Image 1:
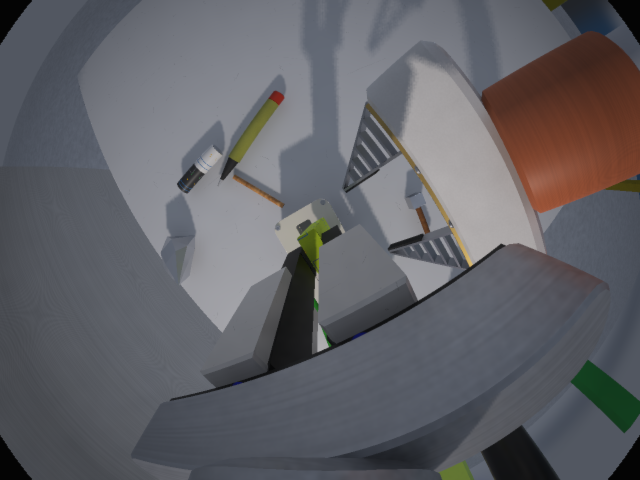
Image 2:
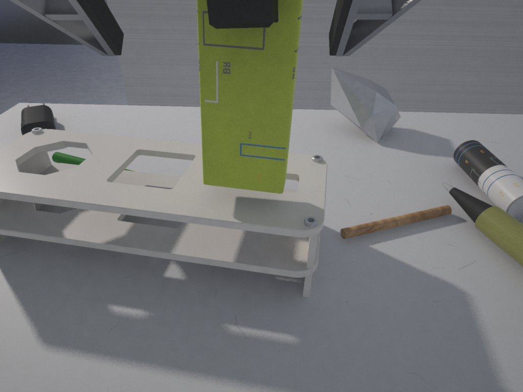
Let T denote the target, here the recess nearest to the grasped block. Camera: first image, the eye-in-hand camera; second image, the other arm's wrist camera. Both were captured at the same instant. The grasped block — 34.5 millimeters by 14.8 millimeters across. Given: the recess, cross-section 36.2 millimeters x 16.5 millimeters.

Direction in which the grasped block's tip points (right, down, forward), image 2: [-0.05, 0.86, 0.51]
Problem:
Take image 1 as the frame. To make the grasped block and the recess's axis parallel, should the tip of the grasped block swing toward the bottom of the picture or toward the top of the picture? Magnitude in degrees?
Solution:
1° down
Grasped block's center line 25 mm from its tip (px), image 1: (324, 240)
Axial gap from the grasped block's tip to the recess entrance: 8 mm
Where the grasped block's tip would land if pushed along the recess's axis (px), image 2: (245, 196)
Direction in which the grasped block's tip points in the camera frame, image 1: [0.10, -0.20, 0.98]
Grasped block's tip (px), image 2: (245, 181)
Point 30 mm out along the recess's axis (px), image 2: (262, 121)
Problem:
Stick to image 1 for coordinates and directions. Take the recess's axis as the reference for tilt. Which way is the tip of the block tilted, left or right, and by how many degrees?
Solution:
Right, 5 degrees
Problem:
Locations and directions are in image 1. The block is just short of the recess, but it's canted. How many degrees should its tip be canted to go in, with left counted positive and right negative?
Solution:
+5°
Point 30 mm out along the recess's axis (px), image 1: (309, 243)
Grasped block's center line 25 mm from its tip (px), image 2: (247, 126)
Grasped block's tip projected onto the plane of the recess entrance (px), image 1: (325, 234)
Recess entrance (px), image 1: (310, 237)
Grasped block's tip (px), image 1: (325, 235)
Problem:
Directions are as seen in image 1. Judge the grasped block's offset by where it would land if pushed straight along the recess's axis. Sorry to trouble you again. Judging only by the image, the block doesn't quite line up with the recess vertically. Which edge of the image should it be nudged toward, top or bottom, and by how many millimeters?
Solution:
Bottom, 4 mm
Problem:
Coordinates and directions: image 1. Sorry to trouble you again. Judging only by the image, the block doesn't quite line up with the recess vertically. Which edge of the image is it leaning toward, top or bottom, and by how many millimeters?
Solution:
Top, 4 mm
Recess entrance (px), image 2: (261, 179)
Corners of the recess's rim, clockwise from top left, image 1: (295, 226), (309, 218), (326, 248), (312, 256)
